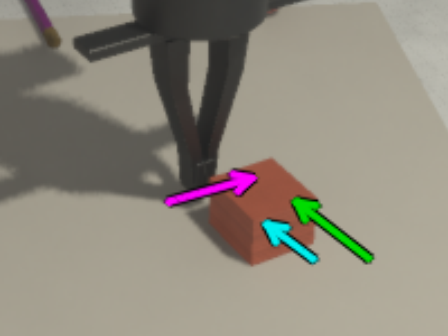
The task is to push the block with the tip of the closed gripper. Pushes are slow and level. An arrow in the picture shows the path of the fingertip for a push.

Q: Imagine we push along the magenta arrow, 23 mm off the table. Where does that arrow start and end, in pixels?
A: From (169, 201) to (252, 178)

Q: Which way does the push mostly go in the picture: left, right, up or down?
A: right

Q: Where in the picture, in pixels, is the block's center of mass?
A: (261, 210)

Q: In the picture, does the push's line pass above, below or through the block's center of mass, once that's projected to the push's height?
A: Above it

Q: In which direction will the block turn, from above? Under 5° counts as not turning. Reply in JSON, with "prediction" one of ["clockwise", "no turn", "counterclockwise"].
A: {"prediction": "clockwise"}
